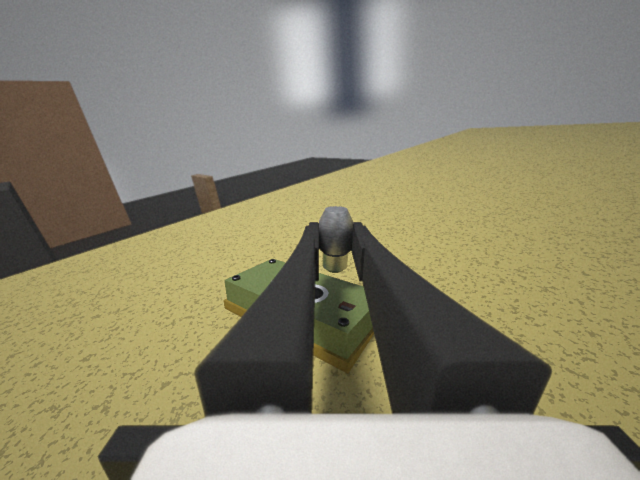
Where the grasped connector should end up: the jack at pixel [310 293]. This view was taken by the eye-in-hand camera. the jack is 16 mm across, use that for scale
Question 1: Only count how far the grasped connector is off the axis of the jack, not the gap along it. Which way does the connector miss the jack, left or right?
right
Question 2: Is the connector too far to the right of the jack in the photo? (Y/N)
Y
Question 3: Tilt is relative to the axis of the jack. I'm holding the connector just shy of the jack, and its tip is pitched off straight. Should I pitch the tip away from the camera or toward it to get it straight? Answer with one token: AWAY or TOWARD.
TOWARD
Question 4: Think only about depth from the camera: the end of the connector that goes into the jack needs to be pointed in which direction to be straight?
Toward the camera
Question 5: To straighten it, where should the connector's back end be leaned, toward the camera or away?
It should be leaned away from the camera.
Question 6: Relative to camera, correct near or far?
Near
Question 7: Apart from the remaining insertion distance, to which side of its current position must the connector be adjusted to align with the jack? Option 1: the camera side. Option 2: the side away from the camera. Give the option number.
1
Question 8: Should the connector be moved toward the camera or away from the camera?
toward the camera
